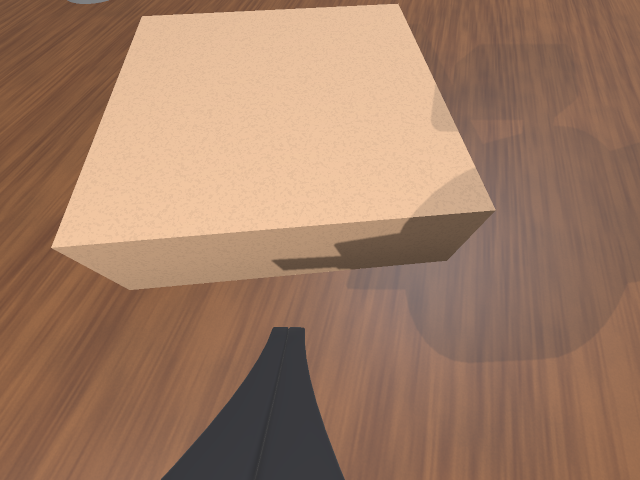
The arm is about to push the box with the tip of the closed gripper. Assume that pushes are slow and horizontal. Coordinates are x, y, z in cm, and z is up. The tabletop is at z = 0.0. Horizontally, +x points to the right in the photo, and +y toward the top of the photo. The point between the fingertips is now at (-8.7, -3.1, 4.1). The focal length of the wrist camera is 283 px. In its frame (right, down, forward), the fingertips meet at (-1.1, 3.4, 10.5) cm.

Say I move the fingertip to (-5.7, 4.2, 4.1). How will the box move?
It slides, and turns counterclockwise by about 10° (seen from above).

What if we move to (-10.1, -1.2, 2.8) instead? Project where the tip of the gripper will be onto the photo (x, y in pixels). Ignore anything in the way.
(263, 294)

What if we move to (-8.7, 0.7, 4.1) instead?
(293, 242)

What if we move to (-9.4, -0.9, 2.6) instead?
(280, 289)
